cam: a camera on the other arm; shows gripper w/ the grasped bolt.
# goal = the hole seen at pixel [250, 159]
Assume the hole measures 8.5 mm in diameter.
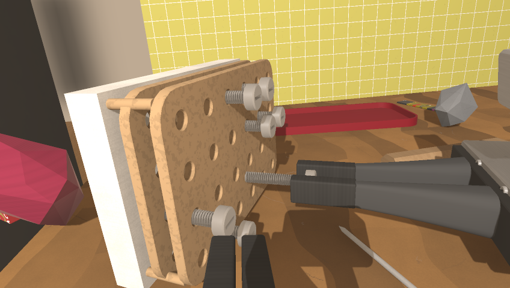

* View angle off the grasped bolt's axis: 72 deg
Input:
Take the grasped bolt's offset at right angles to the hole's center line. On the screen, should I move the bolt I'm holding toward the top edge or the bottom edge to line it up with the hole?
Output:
top
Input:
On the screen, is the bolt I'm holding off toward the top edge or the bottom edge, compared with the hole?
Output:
bottom
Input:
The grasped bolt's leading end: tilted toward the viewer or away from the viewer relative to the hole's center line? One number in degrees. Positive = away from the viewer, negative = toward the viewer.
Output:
-3
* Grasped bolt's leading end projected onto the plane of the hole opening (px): (245, 176)
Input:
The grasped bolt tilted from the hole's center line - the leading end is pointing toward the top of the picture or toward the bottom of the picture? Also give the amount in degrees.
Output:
1 deg down
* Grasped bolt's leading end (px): (246, 176)
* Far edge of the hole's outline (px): (252, 159)
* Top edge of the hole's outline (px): (250, 153)
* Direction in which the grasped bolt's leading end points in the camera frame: [-0.95, -0.03, 0.31]
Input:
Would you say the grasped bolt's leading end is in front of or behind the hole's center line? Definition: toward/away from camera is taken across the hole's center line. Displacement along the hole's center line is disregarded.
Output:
In front
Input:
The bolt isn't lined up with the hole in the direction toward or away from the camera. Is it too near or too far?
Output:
Too near
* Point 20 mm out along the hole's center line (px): (276, 161)
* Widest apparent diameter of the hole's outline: 12 px
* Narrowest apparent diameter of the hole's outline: 4 px
